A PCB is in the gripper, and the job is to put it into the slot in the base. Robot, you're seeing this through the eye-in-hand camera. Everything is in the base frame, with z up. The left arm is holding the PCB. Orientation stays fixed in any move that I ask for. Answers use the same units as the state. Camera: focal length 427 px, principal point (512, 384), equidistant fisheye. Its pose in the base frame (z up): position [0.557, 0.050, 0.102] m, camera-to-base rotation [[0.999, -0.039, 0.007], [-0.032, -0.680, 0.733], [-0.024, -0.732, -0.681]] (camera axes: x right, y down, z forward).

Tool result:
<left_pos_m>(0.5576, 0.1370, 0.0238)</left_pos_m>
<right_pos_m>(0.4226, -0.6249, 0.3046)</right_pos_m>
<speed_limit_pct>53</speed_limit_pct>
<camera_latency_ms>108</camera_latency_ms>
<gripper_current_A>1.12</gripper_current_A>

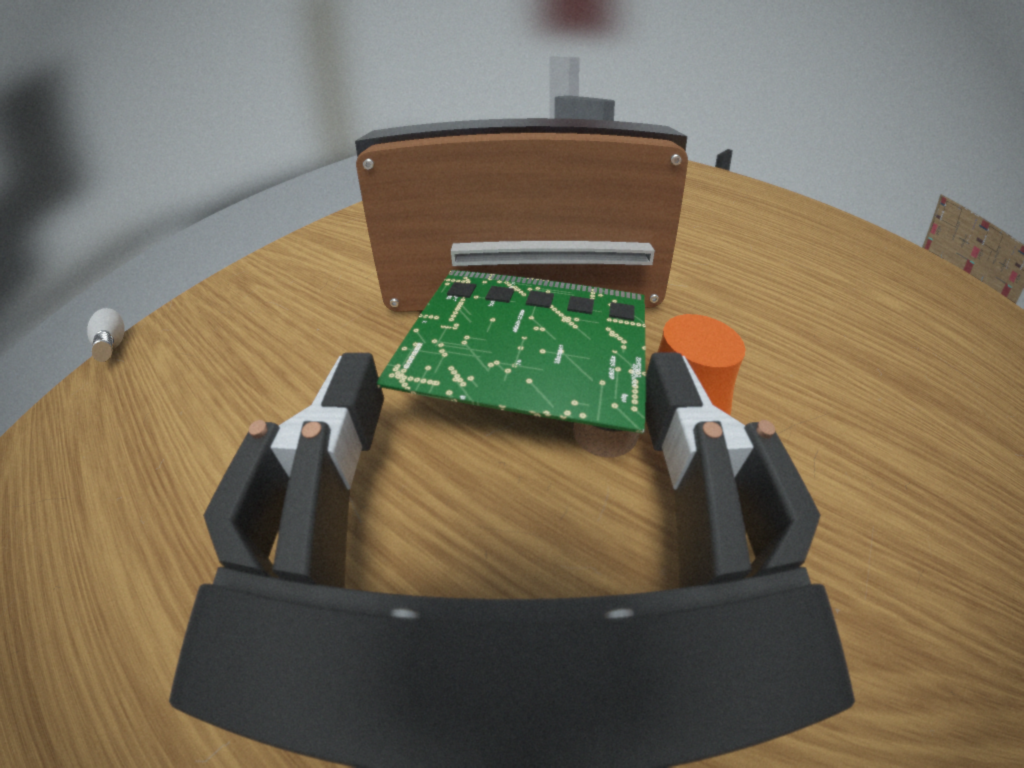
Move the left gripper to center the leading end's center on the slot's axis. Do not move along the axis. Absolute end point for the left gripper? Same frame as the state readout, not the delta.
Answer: (0.5615, 0.1369, 0.0303)
